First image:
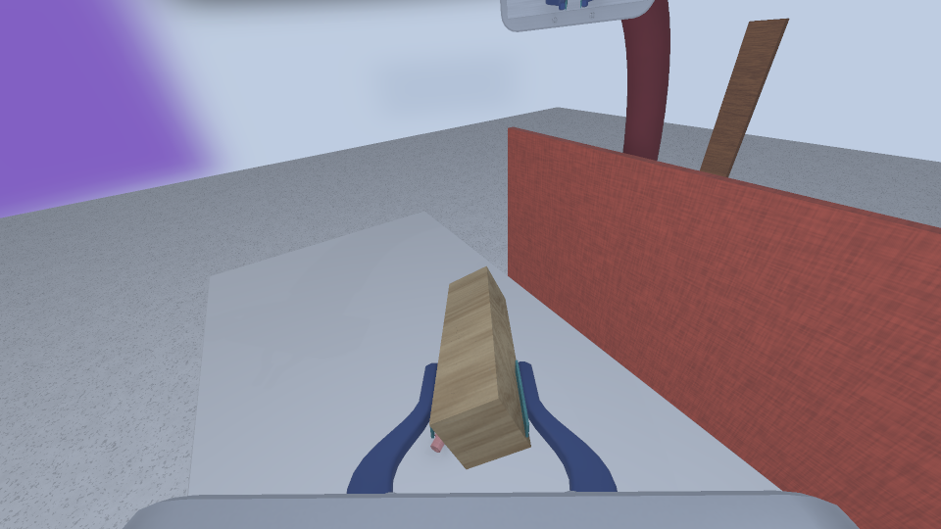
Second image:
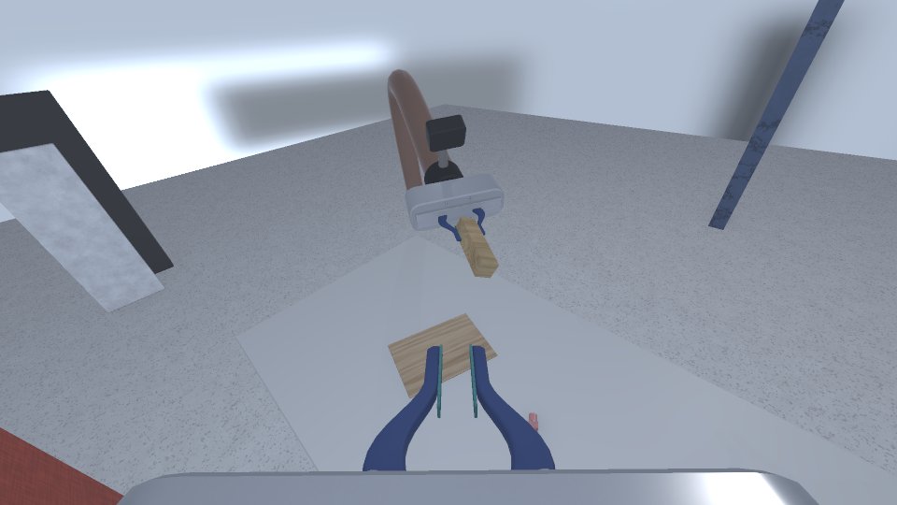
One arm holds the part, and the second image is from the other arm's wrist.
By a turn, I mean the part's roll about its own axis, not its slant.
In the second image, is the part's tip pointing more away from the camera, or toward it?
toward

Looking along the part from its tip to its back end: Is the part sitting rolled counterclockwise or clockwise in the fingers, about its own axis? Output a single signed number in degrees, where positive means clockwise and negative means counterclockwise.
27
